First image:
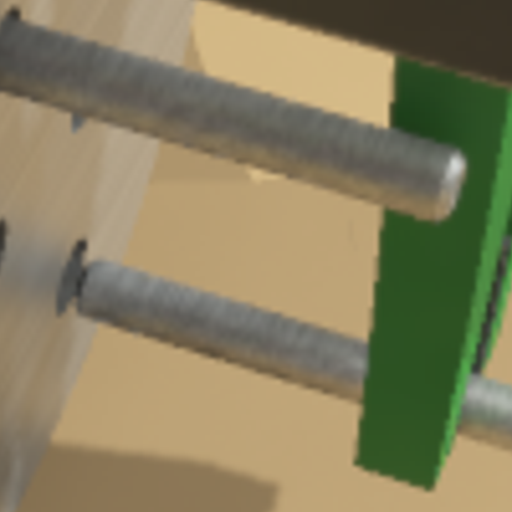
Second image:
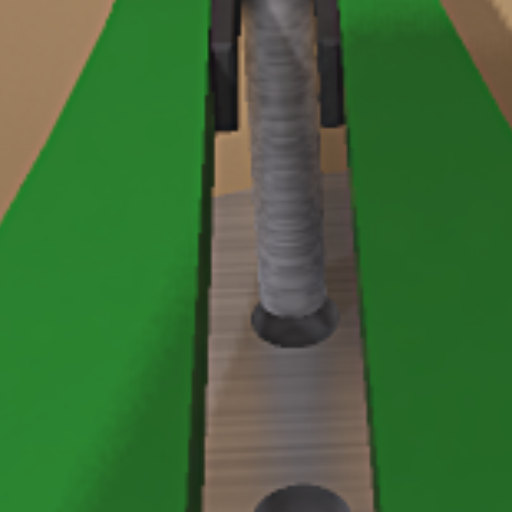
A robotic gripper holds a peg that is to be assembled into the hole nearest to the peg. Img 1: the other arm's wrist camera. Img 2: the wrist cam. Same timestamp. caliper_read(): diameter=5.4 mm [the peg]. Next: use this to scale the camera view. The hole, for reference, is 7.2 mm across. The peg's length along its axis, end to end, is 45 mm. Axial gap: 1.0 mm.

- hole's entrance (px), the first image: x=71, y=276
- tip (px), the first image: x=82, y=285
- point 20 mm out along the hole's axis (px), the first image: x=289, y=344
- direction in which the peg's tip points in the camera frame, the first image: [-0.92, -0.32, 0.21]
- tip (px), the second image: x=293, y=301
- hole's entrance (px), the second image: x=295, y=317
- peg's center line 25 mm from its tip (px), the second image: x=279, y=40
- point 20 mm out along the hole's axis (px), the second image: x=284, y=112
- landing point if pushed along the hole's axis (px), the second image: x=293, y=311
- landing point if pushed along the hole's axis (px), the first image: x=71, y=281
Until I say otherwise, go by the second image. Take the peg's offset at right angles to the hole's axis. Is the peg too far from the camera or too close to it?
Too far from the camera, by 0.7 mm.
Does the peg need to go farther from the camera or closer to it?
Closer to the camera, by 0.7 mm.
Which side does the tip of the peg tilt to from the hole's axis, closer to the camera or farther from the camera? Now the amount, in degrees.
0.0°
